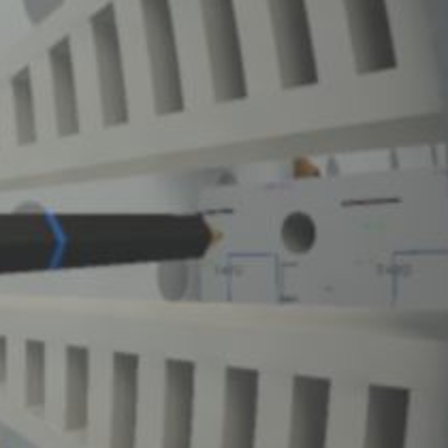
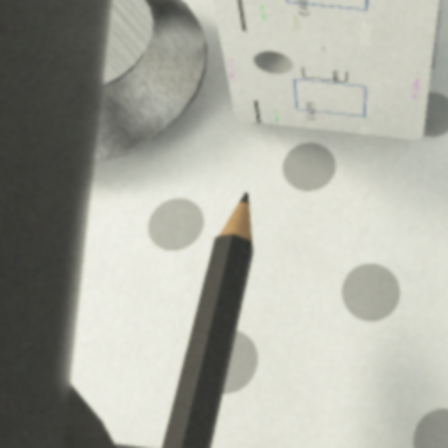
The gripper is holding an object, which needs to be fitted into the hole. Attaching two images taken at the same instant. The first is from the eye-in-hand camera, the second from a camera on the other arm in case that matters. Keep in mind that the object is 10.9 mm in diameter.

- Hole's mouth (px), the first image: [298, 233]
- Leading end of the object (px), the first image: [220, 235]
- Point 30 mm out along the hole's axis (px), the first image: [248, 235]
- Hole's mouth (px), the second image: [273, 62]
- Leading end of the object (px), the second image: [246, 193]
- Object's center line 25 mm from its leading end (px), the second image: [224, 285]
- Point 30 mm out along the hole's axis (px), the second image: [252, 157]
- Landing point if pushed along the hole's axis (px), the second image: [273, 68]
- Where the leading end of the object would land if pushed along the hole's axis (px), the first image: [289, 232]
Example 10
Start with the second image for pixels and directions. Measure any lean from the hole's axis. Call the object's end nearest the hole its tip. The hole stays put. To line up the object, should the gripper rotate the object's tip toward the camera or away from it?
Rotate the tip 4° toward the camera.
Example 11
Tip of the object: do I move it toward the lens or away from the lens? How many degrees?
Toward the lens, 4°
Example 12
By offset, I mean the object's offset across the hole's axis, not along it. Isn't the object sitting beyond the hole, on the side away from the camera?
Yes
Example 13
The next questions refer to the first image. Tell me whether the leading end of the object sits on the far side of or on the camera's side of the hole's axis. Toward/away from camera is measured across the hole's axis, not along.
Far side
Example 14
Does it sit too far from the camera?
Yes.
